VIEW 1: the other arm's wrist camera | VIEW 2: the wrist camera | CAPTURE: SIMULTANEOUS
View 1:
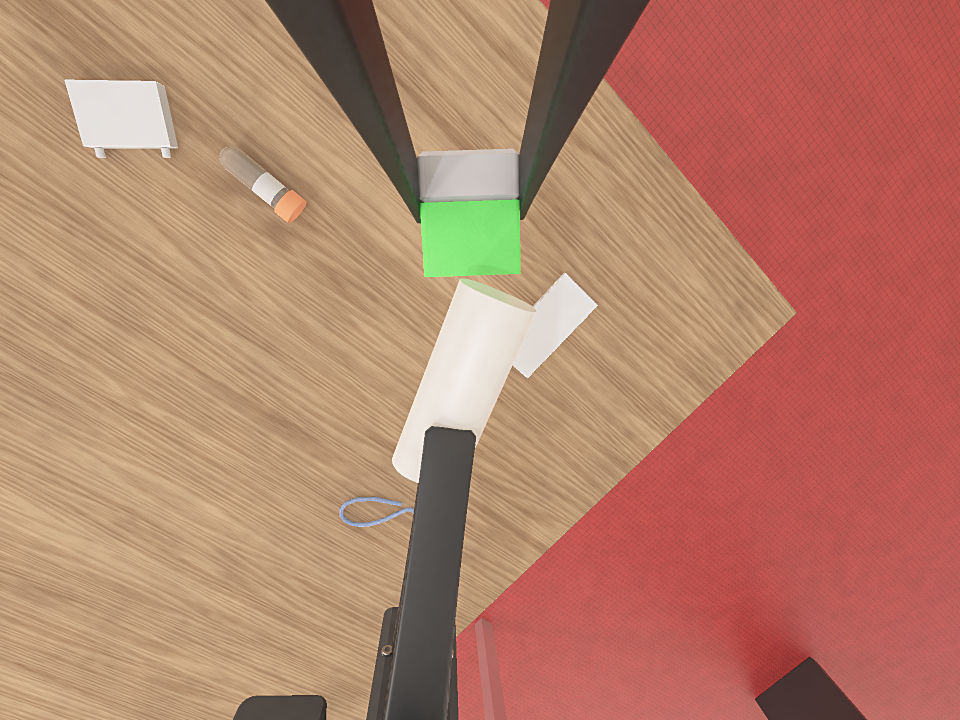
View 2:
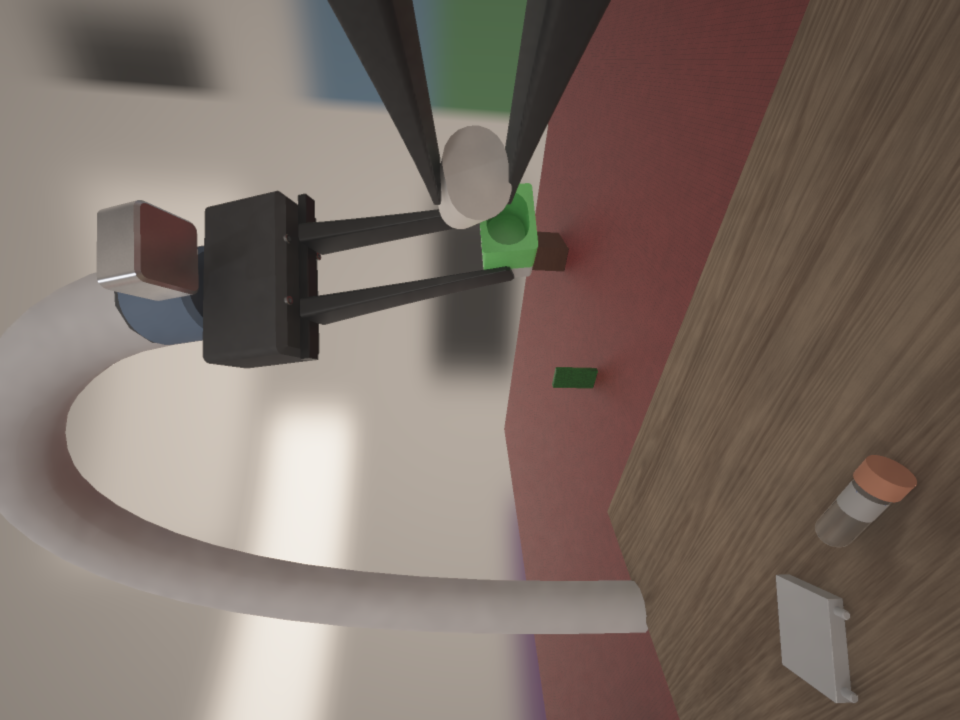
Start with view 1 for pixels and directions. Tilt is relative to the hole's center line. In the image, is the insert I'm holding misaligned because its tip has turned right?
Yes

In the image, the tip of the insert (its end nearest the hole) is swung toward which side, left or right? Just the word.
right

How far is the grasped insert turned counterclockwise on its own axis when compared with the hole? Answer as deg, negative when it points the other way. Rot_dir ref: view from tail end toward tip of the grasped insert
8.1

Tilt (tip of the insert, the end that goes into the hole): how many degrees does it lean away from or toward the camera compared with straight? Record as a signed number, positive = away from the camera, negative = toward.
-7.3°

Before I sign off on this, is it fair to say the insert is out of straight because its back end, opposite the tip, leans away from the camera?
Yes

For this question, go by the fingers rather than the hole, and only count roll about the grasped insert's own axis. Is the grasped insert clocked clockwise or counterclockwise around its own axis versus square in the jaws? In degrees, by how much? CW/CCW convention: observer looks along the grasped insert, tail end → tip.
Counterclockwise, 10.9°

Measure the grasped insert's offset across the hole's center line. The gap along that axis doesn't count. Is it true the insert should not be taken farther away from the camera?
No

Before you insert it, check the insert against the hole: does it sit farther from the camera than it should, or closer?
Closer
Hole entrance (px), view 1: [472, 275]
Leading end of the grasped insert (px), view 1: [498, 294]
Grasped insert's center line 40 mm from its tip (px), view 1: [451, 407]
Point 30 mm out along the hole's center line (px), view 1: [475, 360]
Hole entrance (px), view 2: [507, 217]
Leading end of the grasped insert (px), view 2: [458, 198]
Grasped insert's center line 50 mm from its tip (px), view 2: [471, 181]
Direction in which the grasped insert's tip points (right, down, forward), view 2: [-0.13, -0.26, 0.96]
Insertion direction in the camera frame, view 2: [0.03, 0.14, 0.99]
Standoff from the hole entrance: 6 mm
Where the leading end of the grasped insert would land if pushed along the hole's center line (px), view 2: [459, 205]
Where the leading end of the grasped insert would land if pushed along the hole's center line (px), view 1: [497, 274]
